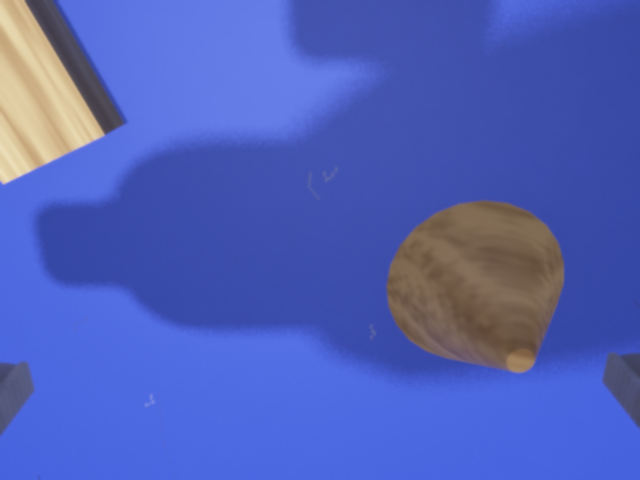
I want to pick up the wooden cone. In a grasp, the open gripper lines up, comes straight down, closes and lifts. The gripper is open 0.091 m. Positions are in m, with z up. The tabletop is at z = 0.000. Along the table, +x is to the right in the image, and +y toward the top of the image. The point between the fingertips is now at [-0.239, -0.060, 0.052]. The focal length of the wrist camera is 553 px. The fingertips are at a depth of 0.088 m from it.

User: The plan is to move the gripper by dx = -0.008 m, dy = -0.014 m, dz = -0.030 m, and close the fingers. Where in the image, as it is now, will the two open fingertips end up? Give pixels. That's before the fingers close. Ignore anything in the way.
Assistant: [73, 347] and [488, 341]

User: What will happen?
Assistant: A finger hits the wooden cone on the way in.
